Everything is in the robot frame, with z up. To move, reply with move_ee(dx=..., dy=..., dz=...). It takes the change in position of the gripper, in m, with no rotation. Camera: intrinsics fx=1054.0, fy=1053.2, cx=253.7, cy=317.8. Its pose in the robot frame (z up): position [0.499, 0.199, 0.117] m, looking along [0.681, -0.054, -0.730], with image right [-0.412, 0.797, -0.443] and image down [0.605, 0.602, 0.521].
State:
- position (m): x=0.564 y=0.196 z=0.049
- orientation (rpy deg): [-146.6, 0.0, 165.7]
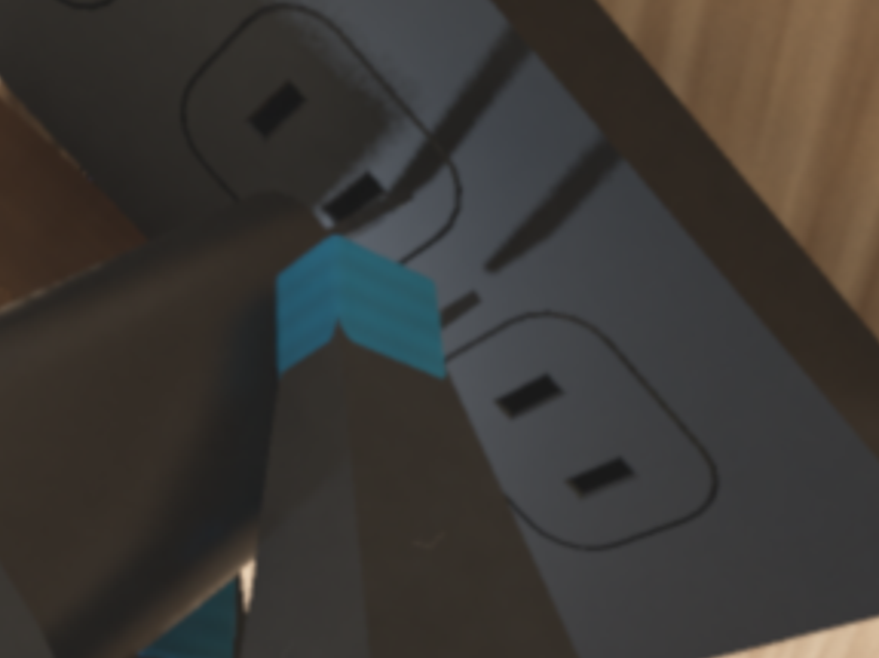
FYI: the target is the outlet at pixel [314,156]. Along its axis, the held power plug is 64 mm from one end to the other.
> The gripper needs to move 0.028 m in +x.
move_ee(dx=0.028, dy=0.000, dz=0.000)
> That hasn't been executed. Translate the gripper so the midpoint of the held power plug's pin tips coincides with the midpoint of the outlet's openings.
move_ee(dx=0.000, dy=-0.016, dz=-0.002)
